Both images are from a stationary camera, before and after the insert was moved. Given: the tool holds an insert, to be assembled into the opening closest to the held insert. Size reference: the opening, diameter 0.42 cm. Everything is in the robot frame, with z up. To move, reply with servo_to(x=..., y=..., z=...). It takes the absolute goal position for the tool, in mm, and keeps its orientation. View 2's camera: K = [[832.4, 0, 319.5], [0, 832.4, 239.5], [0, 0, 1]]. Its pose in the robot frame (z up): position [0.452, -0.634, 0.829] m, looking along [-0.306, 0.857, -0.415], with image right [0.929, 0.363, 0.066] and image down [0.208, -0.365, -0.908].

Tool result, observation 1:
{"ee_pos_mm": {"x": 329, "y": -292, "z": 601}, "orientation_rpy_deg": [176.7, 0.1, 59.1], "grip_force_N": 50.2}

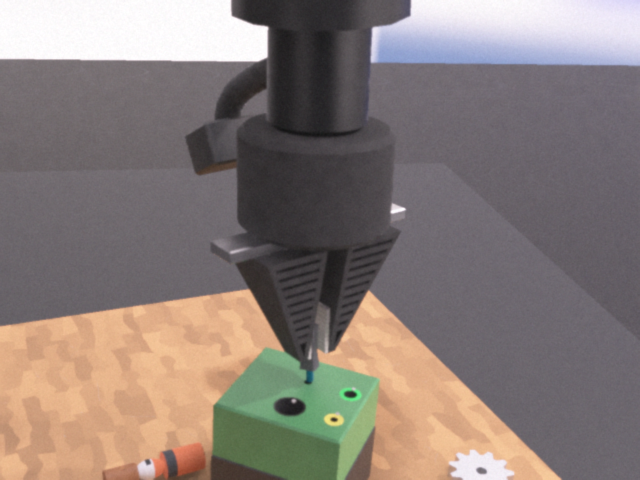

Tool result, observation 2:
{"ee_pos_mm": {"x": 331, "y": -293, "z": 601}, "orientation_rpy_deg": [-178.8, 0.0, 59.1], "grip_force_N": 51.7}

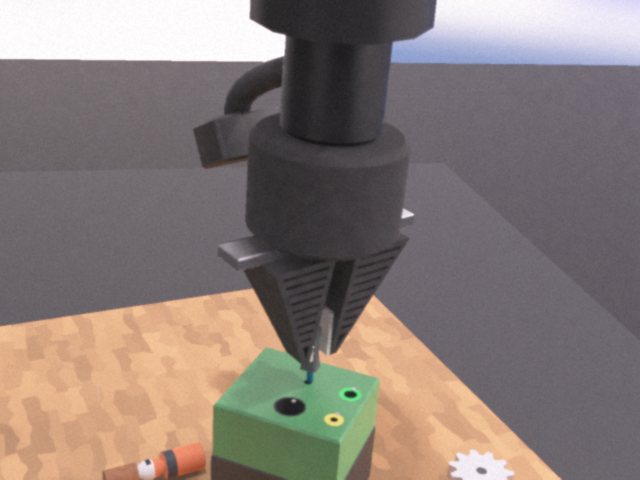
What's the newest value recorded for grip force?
51.7 N

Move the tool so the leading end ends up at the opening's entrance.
servo_to(x=331, y=-294, z=601)
